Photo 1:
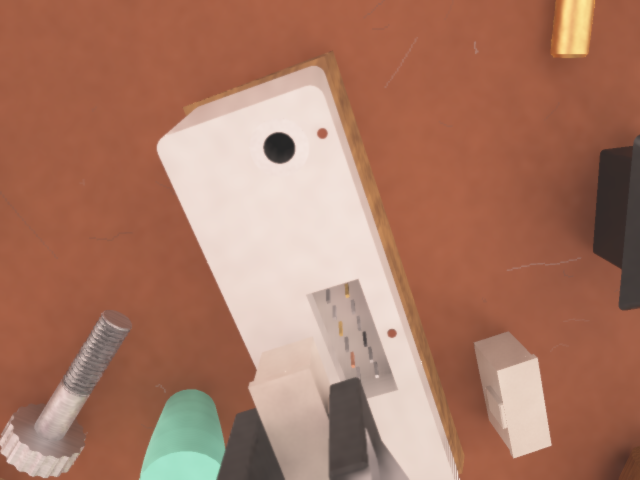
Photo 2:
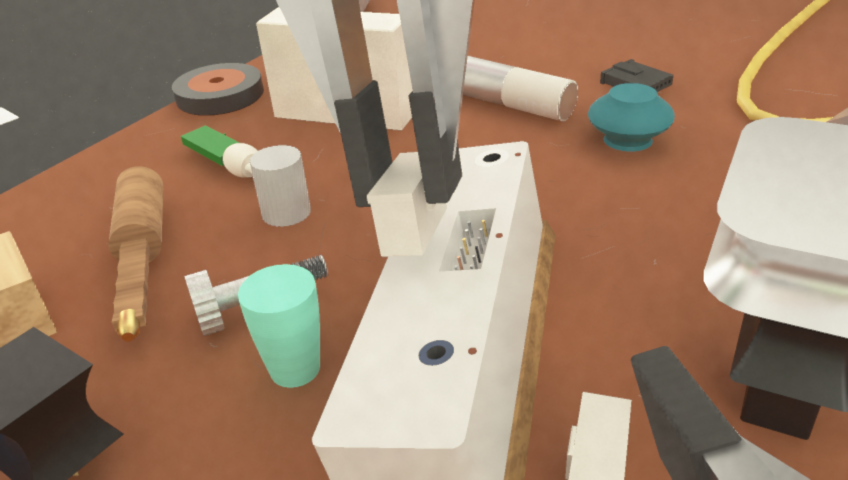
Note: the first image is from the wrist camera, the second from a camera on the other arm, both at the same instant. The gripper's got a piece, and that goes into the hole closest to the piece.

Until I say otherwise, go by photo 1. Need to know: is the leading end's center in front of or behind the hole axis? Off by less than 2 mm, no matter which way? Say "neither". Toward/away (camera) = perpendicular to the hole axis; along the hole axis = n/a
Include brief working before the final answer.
Photo 1: leading end at (310, 404), hole at (353, 343)
Photo 2: leading end at (416, 231), hole at (468, 238)
Let g be the gap along the axis, d the offset away from photo 1's camera, and s the offset to the right in photo 1
s ≈ -9.3 mm
In photo 1 it looks 11.7 mm out along the axis: 0.53 g + 0.85 d + 0.06 s = 11.7
In photo 2 it looks 5.0 mm out along the axis: 0.84 g - 0.44 d - 0.32 s = 5.0
Solving: g = 7.5 mm, d = 9.7 mm
Final answer: behind
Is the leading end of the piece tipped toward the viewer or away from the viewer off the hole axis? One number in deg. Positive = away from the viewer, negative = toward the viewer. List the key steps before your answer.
If it were straight, the piece would be seen about 37° from end-on
It's seen about 28° from end-on
Its back end leans 37 - 28 = 9° toward the viewer, so its leading end points away from the viewer
Final answer: 9
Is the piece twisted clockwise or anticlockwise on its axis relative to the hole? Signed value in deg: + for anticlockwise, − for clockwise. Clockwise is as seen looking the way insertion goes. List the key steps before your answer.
Across its leading end, its midline runs from (285, 411) to (335, 396)
Matched to the hole, that would run from (285, 411) to (335, 396)
So it's rolled about 0°
Final answer: 0
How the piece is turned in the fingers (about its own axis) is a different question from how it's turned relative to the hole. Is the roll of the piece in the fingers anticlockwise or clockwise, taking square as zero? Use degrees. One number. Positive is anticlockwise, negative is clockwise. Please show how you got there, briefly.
Across its leading end, its midline runs from (285, 411) to (335, 396)
Square in the fingers, that would run from (285, 411) to (335, 396)
So it's rolled about 0°
Final answer: 0
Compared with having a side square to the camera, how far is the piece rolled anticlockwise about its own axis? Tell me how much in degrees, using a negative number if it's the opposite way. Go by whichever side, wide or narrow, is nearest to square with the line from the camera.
23
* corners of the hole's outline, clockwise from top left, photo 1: (305, 294), (358, 278), (398, 389), (349, 403)
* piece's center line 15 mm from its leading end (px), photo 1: (307, 443)
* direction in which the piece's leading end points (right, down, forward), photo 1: [0.02, -0.23, 0.97]
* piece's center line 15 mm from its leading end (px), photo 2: (406, 179)
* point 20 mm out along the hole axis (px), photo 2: (453, 175)
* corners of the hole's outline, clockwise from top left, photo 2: (458, 211), (496, 208), (481, 269), (438, 271)
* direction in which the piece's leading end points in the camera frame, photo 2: [0.15, 0.89, 0.42]
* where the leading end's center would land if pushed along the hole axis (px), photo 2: (422, 254)
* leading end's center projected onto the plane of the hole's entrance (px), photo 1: (311, 382)
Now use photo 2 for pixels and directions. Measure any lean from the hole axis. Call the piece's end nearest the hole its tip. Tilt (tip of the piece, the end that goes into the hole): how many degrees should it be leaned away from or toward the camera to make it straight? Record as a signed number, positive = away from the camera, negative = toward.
7°
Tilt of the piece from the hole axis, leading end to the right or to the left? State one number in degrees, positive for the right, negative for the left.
-5
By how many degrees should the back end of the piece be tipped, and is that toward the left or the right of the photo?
5°, toward the left.
